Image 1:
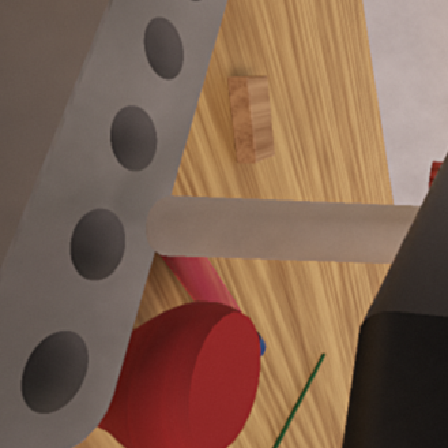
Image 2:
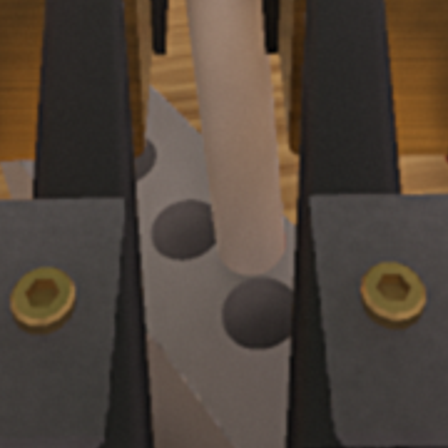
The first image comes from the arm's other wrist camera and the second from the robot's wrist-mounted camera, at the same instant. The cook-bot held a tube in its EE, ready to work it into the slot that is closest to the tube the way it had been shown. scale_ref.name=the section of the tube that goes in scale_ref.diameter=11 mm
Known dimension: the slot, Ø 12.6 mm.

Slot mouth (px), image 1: (99, 244)
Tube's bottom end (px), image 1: (163, 225)
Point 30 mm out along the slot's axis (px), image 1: (272, 244)
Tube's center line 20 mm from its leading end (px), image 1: (274, 229)
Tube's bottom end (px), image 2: (251, 248)
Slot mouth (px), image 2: (260, 312)
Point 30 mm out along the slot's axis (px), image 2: (237, 179)
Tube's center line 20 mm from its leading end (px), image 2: (241, 158)
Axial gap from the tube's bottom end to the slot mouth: 8.1 mm
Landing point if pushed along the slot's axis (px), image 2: (257, 281)
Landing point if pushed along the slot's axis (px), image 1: (119, 225)

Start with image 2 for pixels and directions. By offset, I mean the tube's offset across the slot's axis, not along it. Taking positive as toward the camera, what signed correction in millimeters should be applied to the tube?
+5.5 mm

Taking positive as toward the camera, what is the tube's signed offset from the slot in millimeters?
-5.5 mm

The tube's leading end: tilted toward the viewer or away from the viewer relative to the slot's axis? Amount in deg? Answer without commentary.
0°

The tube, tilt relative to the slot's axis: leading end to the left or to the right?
Left

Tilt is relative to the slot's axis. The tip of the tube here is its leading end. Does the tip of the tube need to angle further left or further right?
Further right
